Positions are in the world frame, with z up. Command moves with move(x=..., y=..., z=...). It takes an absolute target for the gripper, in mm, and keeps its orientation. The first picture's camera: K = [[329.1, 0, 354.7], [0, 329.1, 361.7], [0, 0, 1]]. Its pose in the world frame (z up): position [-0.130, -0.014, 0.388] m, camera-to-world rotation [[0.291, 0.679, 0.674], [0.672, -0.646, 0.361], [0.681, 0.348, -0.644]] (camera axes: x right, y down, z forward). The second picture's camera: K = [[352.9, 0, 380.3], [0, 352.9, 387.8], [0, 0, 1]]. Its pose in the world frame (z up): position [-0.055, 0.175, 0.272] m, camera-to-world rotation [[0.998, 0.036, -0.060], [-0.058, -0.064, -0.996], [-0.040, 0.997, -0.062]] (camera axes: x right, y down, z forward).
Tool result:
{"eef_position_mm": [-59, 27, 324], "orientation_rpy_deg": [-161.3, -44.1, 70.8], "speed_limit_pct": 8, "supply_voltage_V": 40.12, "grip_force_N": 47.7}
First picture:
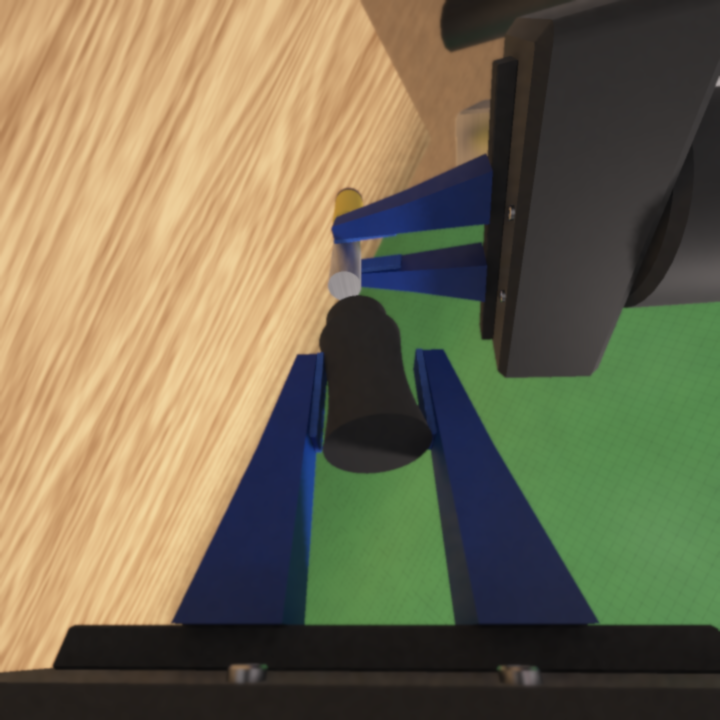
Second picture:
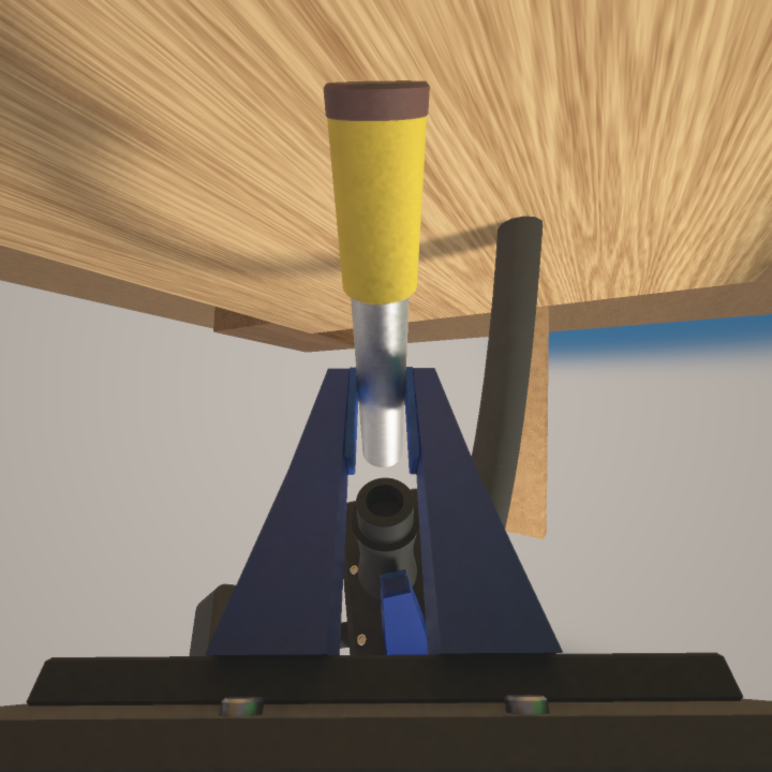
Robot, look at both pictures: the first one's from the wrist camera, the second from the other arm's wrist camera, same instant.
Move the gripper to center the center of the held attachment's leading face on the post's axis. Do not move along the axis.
move(x=-60, y=24, z=320)
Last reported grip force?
47.7 N
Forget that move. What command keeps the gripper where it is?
move(x=-59, y=27, z=324)
